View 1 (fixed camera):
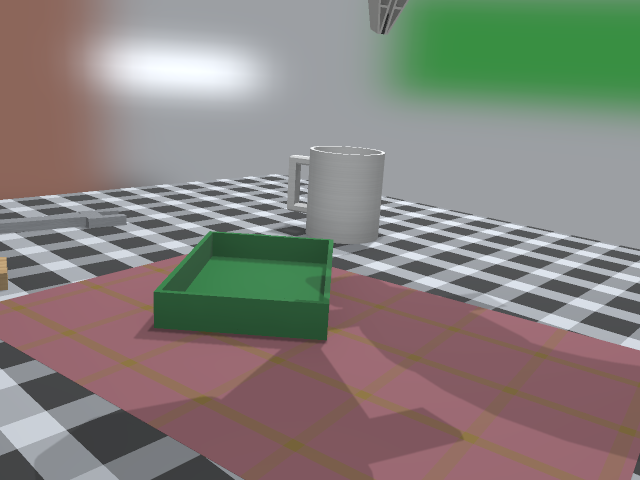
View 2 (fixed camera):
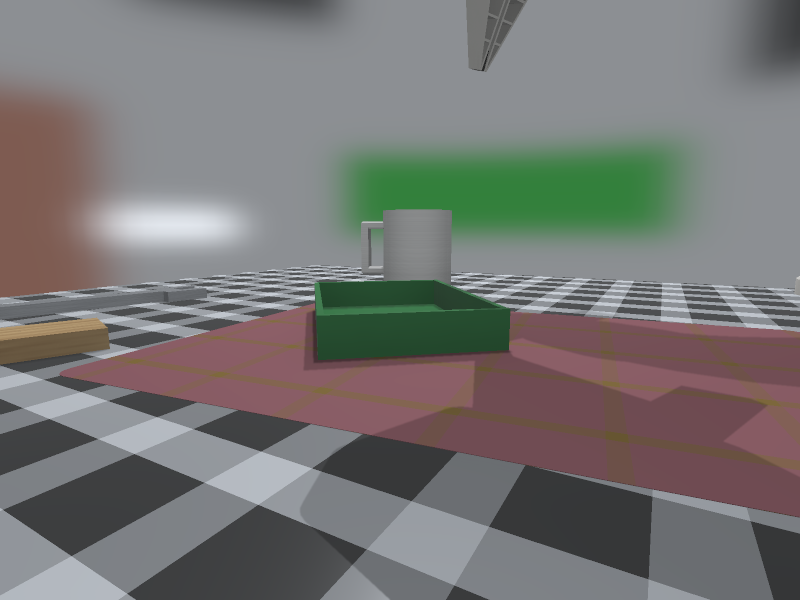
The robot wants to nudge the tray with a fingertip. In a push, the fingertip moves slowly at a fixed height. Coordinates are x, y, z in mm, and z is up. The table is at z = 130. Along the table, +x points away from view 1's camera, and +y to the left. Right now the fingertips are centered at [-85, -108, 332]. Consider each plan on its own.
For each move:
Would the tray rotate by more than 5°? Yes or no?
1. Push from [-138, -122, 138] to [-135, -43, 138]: No
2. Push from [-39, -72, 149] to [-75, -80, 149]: Yes
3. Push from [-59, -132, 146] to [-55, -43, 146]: Yes
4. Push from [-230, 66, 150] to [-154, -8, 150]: Yes
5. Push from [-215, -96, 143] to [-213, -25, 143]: Yes
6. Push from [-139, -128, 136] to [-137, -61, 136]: No
